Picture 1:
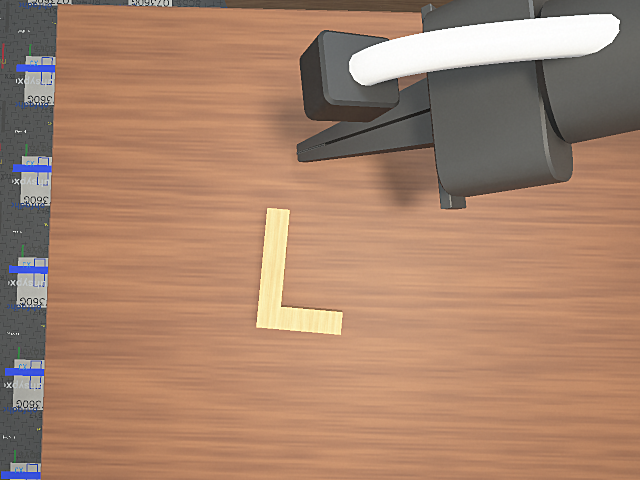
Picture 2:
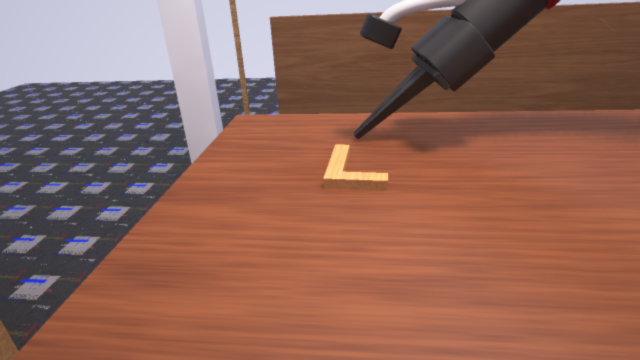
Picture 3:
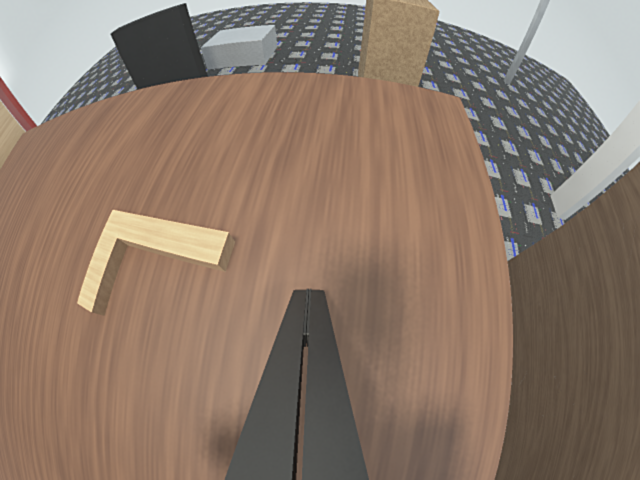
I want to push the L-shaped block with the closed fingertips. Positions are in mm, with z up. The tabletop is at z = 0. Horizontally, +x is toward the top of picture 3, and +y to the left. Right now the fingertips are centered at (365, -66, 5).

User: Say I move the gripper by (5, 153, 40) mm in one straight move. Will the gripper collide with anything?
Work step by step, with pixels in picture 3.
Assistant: Path of the gripper's tip: (309, 294) to (21, 240)
Height above the table: 5 mm to 45 mm
Nothing is in the way.
Answer: No

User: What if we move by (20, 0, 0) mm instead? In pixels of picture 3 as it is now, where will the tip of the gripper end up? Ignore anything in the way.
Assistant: (309, 248)

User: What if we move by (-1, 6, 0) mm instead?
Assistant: (294, 297)

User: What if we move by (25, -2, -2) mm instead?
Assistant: (314, 240)

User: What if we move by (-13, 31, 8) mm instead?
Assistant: (225, 321)
